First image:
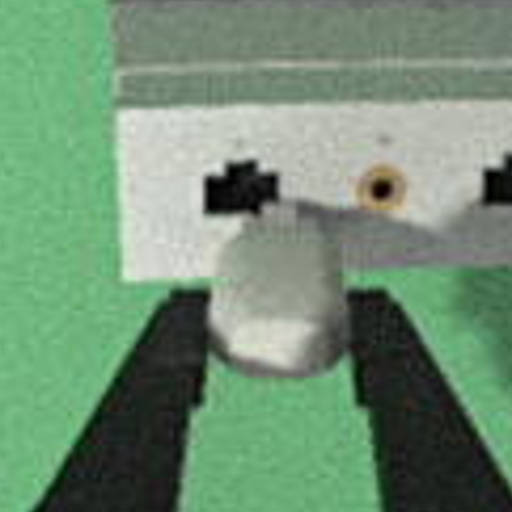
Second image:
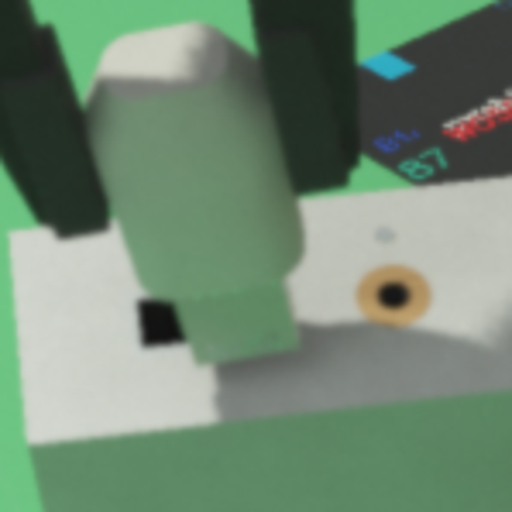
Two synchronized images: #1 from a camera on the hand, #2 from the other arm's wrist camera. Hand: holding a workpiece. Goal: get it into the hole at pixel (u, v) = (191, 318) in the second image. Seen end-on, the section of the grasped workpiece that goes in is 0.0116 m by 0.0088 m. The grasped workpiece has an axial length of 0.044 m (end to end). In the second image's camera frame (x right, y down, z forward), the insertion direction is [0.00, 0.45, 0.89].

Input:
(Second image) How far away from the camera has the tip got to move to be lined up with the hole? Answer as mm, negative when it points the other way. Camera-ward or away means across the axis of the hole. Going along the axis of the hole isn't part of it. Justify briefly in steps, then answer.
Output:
The second image: tip at (245, 334), hole at (191, 318)
The first image: tip at (279, 236), hole at (240, 194)
Let g be the gap along the axis, d the offset away from the second image's camera, and s the offset to the right in the second image
s ≈ 5.7 mm
In the second image it looks -2.4 mm out along the axis: 0.59 g + 0.81 d - 0.01 s = -2.4
In the first image it looks 8.2 mm out along the axis: 0.33 g - 0.91 d + 0.24 s = 8.2
Solving: g = 4.2 mm, d = -6.0 mm
Final answer: 6.0
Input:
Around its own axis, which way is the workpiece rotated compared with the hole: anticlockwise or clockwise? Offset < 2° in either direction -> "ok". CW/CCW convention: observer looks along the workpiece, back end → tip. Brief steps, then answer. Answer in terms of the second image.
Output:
Across its tip, its midline runs from (193, 344) to (297, 325)
Matched to the hole, that would run from (193, 344) to (297, 325)
So it's rolled about 0°
Final answer: ok
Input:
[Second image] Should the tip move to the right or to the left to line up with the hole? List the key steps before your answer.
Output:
Tip at (245, 334), hole at (191, 318)
Gap along the axis ≈ 4.2 mm
Pushed straight in, it lands at (247, 356)
Its miss has a component of 51.8 px to the right
Scale that way ≈ 9.0 px/mm
Offset = 51.8 / 9.0 = 5.8 mm
Final answer: left
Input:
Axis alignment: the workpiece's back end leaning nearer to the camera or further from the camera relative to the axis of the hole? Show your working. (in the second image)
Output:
If it were straight, the workpiece would be seen about 36° from end-on
It's seen about 38° from end-on
Its back end leans 38 - 36 = 2° further from the camera, so its tip points nearer to the camera
Final answer: further
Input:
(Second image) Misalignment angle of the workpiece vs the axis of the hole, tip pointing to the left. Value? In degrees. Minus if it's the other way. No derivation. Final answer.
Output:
-7
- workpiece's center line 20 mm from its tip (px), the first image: (279, 282)
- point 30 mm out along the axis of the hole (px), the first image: (260, 264)
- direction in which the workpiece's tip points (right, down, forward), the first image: [0.00, -0.40, 0.91]
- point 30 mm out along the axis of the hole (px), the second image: (169, 143)
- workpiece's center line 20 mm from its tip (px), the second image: (211, 218)
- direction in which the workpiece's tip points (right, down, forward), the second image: [0.12, 0.46, 0.88]
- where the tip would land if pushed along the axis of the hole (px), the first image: (276, 227)
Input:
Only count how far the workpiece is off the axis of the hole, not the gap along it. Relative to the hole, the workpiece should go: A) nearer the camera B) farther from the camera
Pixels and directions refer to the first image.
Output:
A
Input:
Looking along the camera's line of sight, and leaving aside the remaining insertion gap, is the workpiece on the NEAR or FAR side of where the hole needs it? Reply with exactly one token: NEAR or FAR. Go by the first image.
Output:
FAR
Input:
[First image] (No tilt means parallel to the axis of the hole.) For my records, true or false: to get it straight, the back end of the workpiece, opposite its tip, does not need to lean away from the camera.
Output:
False
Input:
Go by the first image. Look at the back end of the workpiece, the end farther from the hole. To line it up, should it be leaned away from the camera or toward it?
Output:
Away
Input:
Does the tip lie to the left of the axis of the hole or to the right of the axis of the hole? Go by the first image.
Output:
right
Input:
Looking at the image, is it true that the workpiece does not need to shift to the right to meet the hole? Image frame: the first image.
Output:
Yes
